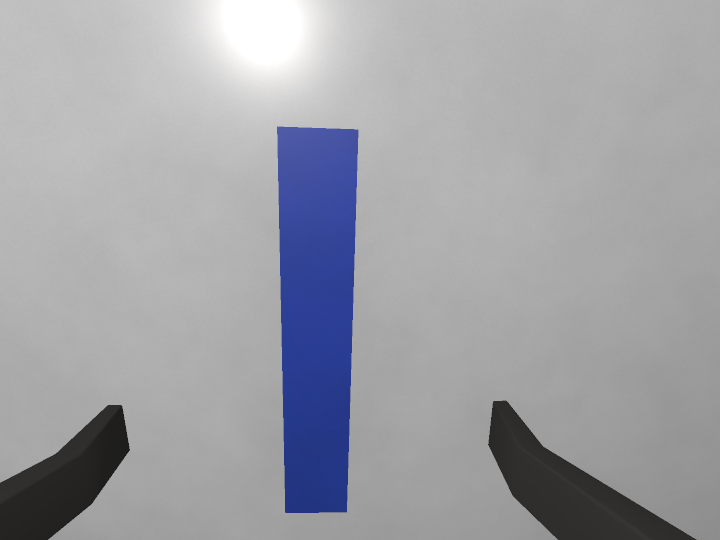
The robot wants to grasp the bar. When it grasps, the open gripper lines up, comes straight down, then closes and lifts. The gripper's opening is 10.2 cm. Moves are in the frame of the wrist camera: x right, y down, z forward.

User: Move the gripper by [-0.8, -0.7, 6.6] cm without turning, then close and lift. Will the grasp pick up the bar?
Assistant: Yes

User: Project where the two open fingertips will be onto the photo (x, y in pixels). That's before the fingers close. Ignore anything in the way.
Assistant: [191, 356] and [426, 354]

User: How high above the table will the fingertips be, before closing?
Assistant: 1.7 cm
